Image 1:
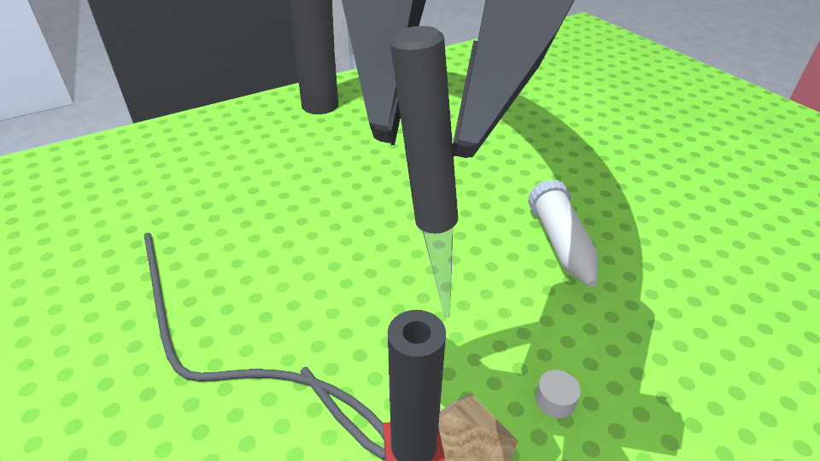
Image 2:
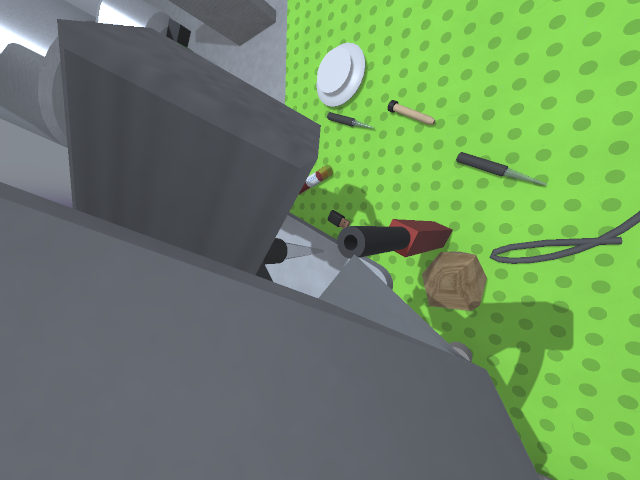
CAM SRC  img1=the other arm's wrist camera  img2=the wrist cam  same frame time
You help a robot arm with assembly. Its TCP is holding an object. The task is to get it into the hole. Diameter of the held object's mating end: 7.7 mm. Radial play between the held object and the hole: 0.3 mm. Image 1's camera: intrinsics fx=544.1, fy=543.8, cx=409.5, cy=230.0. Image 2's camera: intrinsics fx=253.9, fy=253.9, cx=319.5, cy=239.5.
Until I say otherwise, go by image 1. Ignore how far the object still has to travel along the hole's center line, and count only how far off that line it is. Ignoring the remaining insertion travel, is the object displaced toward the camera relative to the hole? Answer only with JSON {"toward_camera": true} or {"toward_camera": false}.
{"toward_camera": true}
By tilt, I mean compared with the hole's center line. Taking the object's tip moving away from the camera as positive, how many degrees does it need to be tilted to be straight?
2°
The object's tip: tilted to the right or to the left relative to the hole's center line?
right
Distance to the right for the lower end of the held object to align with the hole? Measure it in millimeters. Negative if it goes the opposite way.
-8
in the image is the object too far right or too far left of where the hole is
too far right
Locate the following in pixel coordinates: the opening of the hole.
(416, 332)
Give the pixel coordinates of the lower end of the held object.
(447, 315)
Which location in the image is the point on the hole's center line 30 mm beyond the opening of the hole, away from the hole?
(418, 259)
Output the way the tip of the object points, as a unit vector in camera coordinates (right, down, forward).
[0.12, 0.77, 0.63]
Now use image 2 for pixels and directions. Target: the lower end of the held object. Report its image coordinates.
(322, 251)
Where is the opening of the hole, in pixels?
(350, 242)
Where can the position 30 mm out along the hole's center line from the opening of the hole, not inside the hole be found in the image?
(314, 245)
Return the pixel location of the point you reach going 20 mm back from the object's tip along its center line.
(298, 250)
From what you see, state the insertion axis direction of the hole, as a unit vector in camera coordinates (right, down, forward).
[0.62, -0.04, 0.78]
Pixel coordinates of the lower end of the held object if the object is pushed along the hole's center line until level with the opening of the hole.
(337, 249)
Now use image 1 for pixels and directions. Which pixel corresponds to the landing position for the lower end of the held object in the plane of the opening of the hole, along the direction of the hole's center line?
(444, 345)
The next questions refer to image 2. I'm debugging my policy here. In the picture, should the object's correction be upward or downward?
Upward
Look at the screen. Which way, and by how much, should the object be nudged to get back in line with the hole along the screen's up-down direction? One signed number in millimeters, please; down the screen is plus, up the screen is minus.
-3 mm
